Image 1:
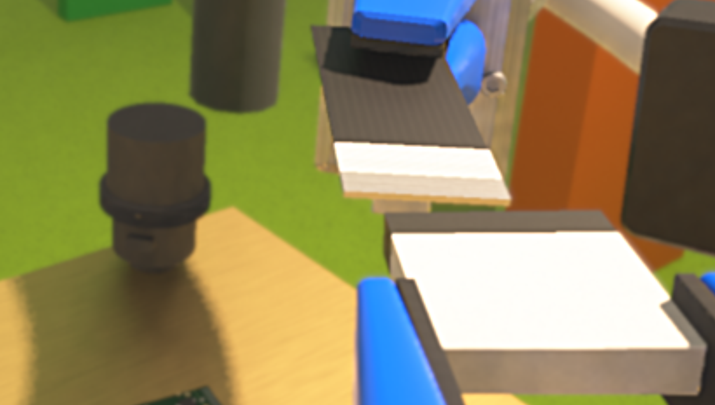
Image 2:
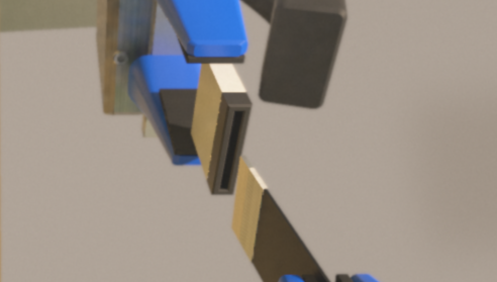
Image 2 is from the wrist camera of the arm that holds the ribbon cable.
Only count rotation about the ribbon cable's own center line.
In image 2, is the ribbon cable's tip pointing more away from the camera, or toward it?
away
